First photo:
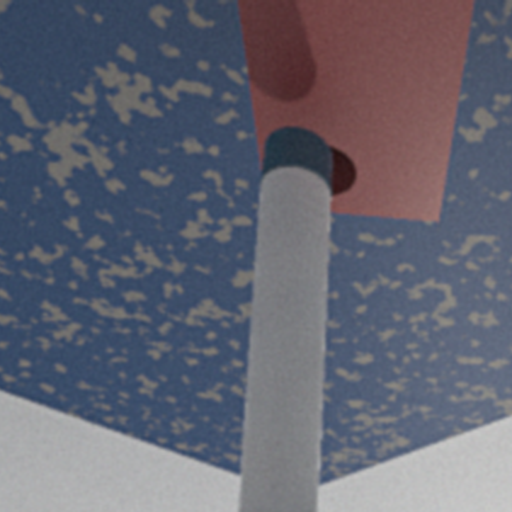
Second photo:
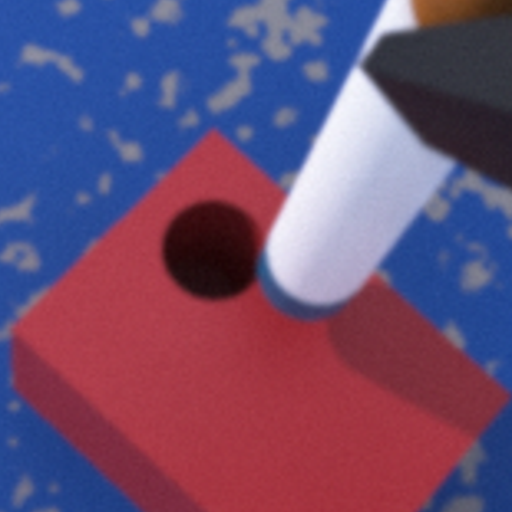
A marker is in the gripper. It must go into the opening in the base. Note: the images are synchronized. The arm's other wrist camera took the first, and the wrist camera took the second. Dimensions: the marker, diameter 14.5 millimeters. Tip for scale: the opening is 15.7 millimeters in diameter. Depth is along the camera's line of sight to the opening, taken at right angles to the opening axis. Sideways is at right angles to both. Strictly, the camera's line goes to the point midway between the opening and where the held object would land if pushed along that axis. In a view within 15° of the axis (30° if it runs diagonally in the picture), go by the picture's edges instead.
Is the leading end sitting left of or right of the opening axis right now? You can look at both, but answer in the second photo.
Right

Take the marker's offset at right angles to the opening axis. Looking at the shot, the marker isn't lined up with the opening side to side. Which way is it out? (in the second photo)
Right

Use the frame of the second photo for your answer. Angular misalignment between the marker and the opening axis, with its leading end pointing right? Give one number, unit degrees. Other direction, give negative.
0
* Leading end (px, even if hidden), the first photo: [298, 150]
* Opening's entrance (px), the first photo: [323, 171]
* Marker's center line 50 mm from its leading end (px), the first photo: [286, 358]
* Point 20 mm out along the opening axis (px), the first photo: [320, 244]
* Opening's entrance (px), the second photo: [214, 250]
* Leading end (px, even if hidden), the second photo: [306, 274]
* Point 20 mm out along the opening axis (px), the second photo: [230, 209]
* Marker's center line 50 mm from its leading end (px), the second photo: [377, 161]
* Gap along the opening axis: 7.2 mm
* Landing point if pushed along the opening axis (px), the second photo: [298, 286]
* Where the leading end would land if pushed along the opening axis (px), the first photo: [299, 123]
